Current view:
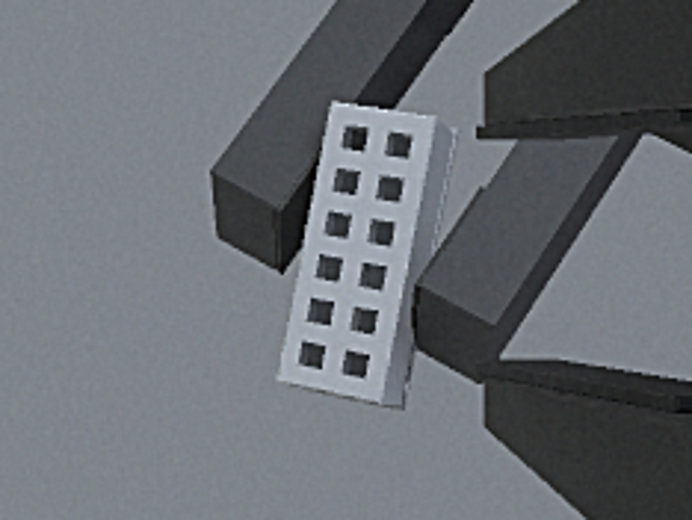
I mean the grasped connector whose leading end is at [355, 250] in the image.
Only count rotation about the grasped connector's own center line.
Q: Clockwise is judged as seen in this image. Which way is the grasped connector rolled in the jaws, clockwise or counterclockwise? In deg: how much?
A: counterclockwise, 18°
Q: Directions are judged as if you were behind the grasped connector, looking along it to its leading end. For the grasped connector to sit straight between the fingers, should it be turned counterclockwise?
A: yes
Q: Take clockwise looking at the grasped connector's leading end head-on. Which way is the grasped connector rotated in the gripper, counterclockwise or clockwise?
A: counterclockwise
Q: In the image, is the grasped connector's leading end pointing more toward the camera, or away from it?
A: toward
